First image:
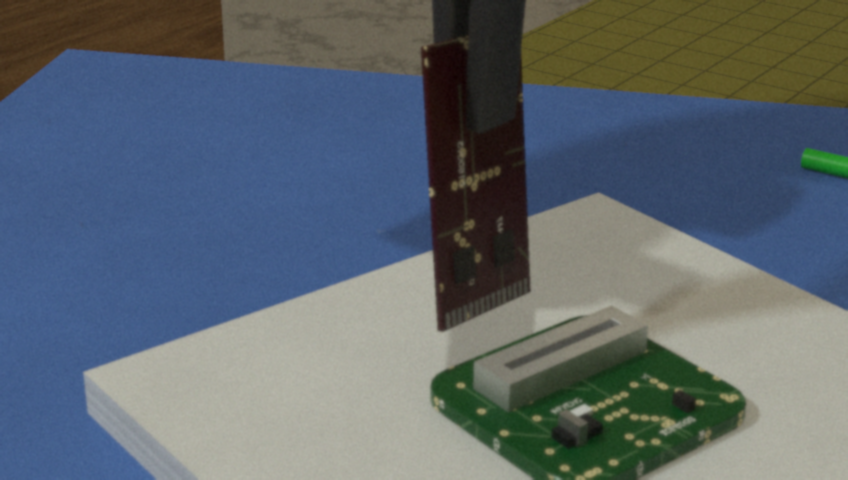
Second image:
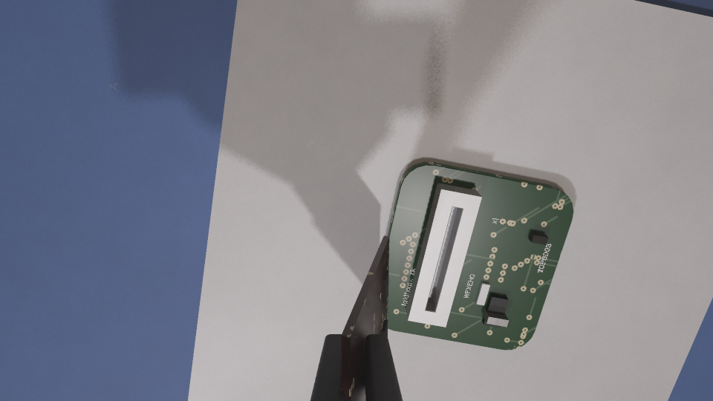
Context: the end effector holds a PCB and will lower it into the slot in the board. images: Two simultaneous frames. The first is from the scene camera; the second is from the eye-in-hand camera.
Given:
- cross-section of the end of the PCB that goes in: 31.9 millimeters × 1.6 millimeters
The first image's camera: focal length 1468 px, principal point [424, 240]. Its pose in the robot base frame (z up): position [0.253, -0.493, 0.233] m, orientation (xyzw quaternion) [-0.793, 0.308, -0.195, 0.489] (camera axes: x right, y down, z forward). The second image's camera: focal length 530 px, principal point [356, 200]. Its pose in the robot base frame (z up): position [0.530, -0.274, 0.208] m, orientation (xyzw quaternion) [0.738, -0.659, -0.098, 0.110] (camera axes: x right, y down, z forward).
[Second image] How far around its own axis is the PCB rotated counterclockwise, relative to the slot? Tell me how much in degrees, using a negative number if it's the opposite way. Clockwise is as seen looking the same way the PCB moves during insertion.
+11
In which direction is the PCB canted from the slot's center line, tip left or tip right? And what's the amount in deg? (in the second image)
Right, 8°
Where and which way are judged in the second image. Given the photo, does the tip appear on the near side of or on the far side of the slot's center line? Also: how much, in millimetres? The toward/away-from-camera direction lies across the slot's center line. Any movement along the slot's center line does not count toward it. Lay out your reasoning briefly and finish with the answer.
The second image: tip at [385, 289], slot at [443, 261]
The first image: tip at [485, 311], slot at [563, 343]
Let g be the gap along the axis, d the offset away from the second image's camera, and s the offset to the right in the second image
s ≈ -18.2 mm
In the second image it looks 1.8 mm out along the axis: 0.42 g + 0.9 d + 0.12 s = 1.8
In the first image it looks 6.0 mm out along the axis: 0.86 g - 0.48 d - 0.17 s = 6.0
Solving: g = 4.6 mm, d = 2.3 mm
Answer: Far side, 2.3 mm
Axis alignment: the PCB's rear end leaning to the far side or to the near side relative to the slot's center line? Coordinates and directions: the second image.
Near side
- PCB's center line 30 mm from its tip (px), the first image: [479, 183]
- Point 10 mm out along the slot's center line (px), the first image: [565, 304]
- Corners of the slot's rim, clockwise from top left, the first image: [502, 363], [611, 318], [620, 323], [511, 369]
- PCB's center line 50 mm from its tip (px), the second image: [357, 381]
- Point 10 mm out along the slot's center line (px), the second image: [449, 275]
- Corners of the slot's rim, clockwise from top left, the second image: [452, 207], [462, 208], [435, 311], [425, 310]
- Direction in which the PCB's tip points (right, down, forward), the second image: [0.16, -0.20, 0.97]
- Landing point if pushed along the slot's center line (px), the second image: [384, 282]
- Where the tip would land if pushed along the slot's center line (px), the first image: [485, 329]
